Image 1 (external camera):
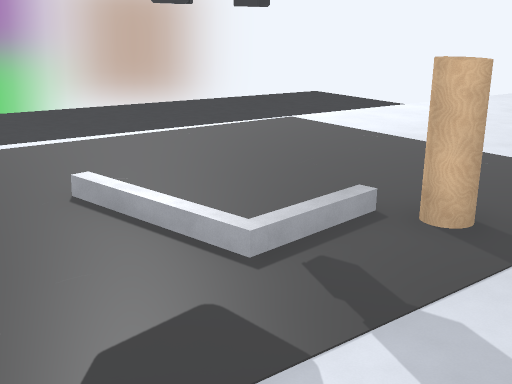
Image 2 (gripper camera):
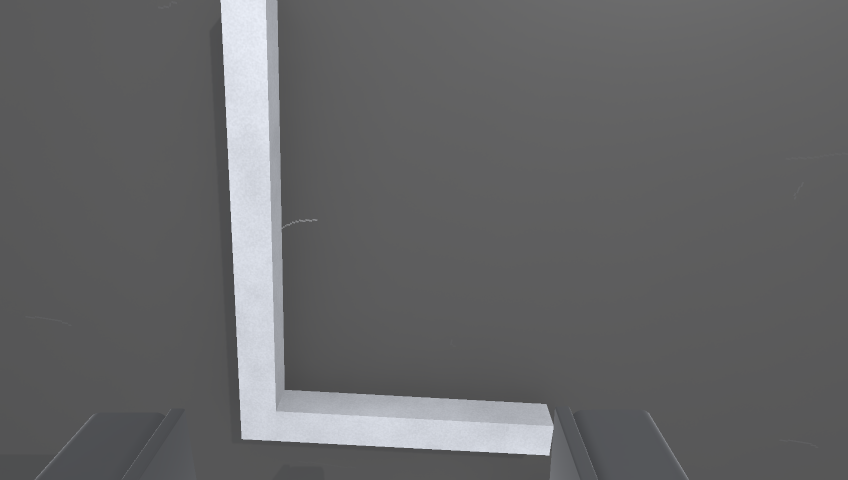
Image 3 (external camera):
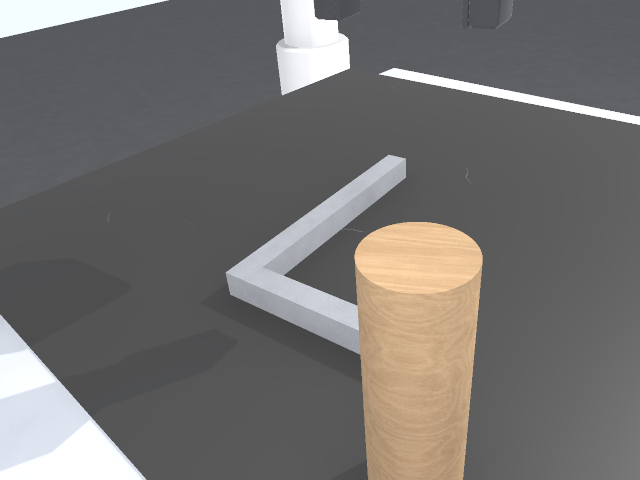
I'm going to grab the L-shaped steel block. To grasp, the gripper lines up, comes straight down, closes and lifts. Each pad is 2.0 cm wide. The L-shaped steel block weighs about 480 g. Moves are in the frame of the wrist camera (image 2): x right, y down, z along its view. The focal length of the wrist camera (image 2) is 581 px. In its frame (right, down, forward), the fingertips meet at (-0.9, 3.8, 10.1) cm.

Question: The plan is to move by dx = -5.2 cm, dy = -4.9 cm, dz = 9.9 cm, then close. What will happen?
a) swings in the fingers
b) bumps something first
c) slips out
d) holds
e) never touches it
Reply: e
